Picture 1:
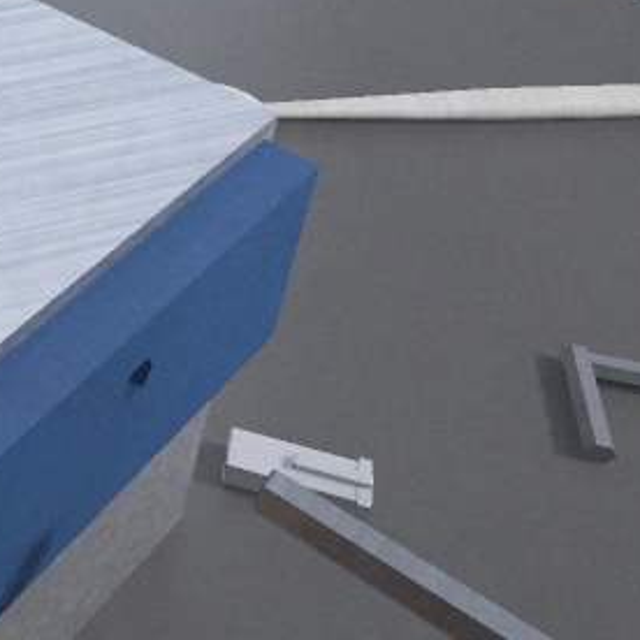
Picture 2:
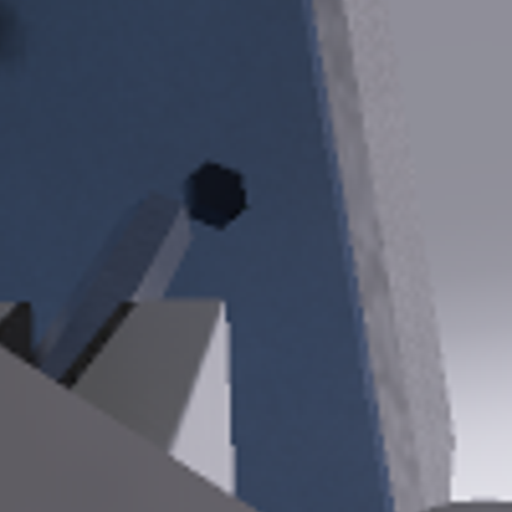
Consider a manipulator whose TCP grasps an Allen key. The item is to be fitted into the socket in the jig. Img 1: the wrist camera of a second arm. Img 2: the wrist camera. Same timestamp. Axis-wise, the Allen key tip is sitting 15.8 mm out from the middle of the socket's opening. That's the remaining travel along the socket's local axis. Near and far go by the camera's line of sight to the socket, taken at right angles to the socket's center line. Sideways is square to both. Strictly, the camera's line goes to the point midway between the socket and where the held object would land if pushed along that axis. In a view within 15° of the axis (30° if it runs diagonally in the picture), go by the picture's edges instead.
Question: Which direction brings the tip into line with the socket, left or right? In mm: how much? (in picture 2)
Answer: 1.8 mm right
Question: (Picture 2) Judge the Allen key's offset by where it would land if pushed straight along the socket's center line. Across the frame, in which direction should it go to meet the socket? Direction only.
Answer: right
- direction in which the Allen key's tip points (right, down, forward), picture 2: [0.00, -0.28, 0.96]
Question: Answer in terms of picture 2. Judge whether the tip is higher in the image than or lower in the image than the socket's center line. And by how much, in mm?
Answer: 0.7 mm higher
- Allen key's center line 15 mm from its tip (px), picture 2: [125, 281]
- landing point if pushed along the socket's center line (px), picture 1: [130, 395]
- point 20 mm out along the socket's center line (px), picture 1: [312, 500]
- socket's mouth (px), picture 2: [214, 195]
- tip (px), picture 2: [158, 224]
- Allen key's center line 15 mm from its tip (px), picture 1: [419, 587]
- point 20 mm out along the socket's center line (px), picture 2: [175, 245]
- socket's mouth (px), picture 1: [137, 380]
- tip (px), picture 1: [263, 489]
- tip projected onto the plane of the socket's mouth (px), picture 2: [190, 186]
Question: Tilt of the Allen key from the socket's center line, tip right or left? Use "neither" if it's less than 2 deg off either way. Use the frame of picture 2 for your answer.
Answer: neither
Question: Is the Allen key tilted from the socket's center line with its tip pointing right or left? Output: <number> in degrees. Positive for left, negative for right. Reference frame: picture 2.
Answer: +1
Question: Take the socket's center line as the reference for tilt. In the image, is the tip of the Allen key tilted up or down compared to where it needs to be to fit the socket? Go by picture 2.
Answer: up
